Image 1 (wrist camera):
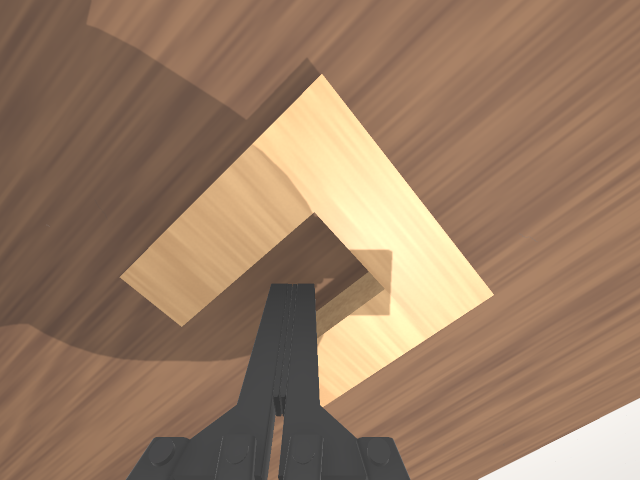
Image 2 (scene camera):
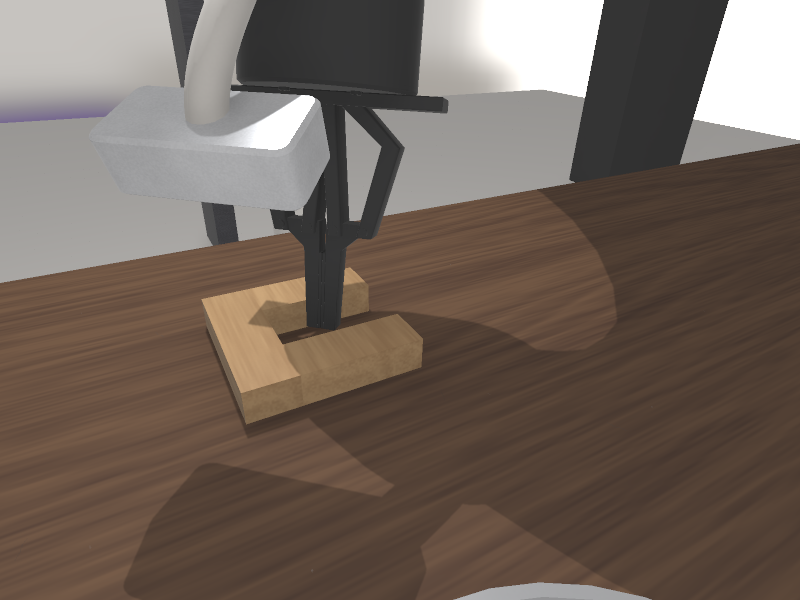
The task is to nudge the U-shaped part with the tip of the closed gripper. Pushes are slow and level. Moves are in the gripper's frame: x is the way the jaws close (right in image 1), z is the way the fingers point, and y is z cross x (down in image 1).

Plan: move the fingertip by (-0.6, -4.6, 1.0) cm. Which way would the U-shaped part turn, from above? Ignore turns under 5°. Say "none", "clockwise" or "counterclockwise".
clockwise
